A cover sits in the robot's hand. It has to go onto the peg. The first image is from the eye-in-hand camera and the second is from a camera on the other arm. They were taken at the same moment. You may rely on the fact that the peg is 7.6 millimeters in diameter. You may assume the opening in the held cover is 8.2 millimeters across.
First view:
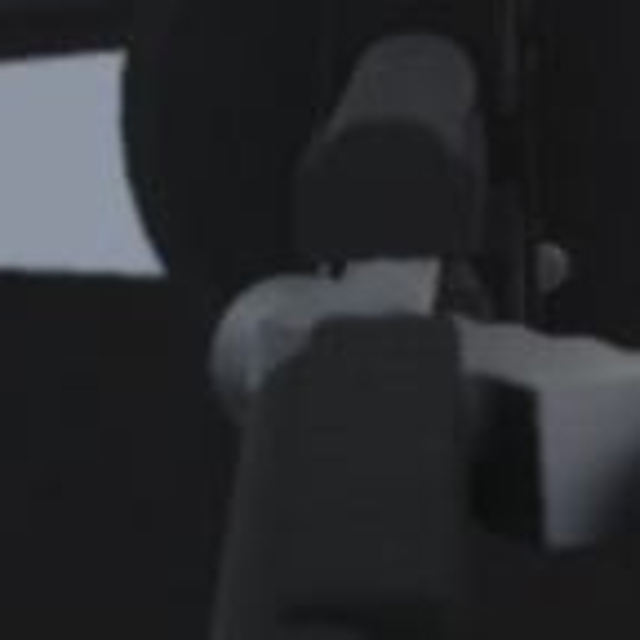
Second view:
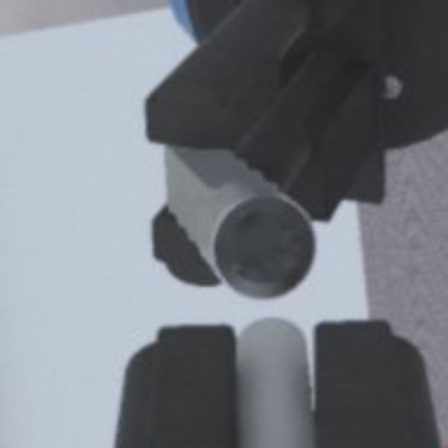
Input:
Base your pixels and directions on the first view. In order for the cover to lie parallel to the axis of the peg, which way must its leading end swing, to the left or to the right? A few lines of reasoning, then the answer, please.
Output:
Leading end at [290, 358]
50 mm back along its center line: [498, 418]
If it were straight, that would be at [202, 584]
The difference has a component of 291.3 px to the right
At about 17.76 px/mm, that's 291.3 / 17.76 = 16.4 mm
Its tail end leans asin(16.4 / 50) = 19° that way, so its leading end points to the left
Final answer: right
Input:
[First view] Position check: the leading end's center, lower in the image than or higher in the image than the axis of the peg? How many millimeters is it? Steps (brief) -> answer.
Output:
Leading end at [290, 358], peg at [378, 323]
Gap along the axis ≈ 11.1 mm
Pushed straight on, it lands at [304, 322]
Its miss has a component of 0.7 px toward the top of the picture
Scale that way ≈ 12.88 px/mm
Offset = 0.7 / 12.88 = 0.1 mm
Final answer: 0.1 mm higher
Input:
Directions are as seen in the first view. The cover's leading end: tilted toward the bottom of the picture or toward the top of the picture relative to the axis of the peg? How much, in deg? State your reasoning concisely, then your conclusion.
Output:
Leading end at [290, 358]
50 mm back along its center line: [498, 418]
If it were straight, that would be at [202, 584]
The difference has a component of 145.8 px toward the top of the picture
At about 17.91 px/mm, that's 145.8 / 17.91 = 8.1 mm
Its tail end leans asin(8.1 / 50) = 9° that way, so its leading end points toward the bottom of the picture
Final answer: 9° down
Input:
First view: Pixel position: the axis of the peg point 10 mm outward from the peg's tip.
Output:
[369, 355]
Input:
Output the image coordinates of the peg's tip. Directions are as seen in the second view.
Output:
[271, 347]
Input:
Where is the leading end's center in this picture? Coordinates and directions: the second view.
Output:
[264, 247]
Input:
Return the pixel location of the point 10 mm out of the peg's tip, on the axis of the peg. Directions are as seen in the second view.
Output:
[268, 297]
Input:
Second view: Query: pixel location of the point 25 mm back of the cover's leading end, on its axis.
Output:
[231, 214]
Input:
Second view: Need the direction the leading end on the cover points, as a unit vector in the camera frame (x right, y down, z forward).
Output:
[0.19, 0.01, -0.98]
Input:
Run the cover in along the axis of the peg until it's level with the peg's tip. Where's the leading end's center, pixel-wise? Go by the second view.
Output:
[267, 300]
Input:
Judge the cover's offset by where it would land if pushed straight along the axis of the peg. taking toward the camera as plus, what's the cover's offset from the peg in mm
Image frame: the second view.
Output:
+5.7 mm
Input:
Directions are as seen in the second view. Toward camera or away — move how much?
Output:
5.7 mm away from the camera.
